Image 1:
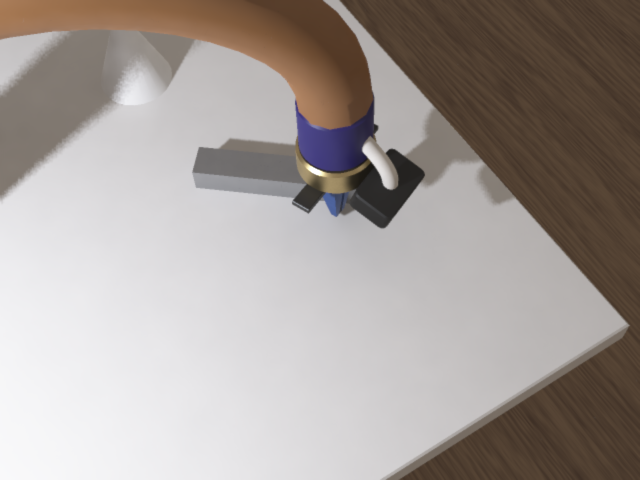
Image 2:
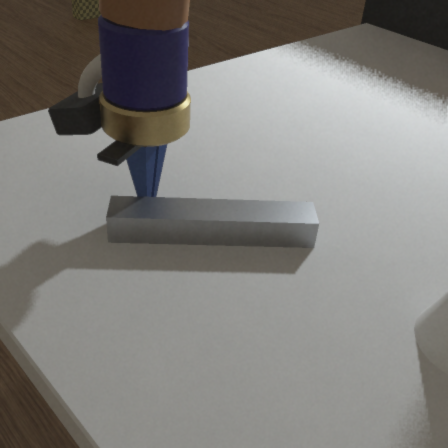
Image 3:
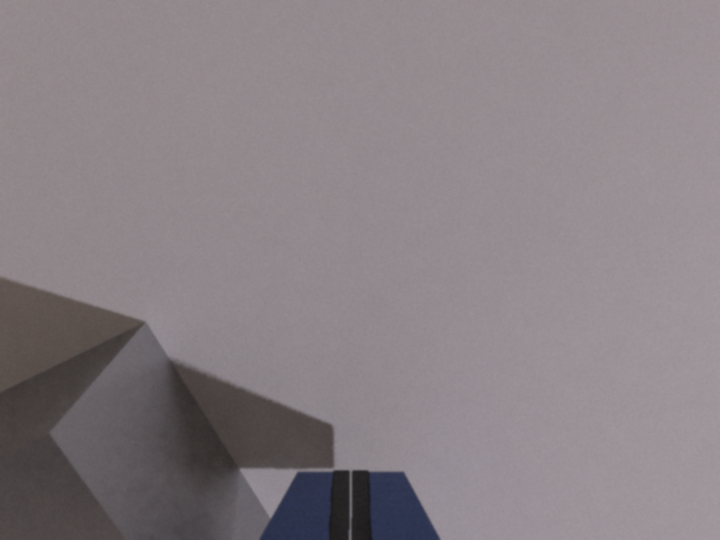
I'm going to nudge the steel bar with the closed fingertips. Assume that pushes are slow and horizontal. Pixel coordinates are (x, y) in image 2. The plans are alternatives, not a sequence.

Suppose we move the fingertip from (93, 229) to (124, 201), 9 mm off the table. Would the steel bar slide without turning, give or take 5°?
No

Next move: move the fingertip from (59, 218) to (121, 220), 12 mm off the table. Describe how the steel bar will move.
It slides along with almost no turn.

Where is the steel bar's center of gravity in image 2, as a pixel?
(212, 221)

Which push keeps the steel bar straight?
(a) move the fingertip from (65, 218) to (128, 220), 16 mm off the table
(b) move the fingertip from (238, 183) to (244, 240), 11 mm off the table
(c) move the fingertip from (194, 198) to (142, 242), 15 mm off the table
(a)

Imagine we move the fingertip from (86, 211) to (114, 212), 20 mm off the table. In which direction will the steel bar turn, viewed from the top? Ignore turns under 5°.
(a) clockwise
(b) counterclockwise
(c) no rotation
c

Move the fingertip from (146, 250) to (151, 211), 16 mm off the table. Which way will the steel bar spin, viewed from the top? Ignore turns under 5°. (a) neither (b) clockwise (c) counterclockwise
b

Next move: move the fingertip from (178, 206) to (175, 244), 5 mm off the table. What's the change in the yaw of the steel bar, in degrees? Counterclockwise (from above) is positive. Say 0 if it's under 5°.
30

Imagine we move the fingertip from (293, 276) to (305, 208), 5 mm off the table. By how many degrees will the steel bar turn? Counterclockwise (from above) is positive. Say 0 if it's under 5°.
28

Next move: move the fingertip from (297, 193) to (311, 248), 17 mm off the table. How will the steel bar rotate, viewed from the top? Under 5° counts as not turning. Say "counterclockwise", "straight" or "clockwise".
clockwise

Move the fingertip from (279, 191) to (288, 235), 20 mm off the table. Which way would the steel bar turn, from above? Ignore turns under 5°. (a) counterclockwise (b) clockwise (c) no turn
b
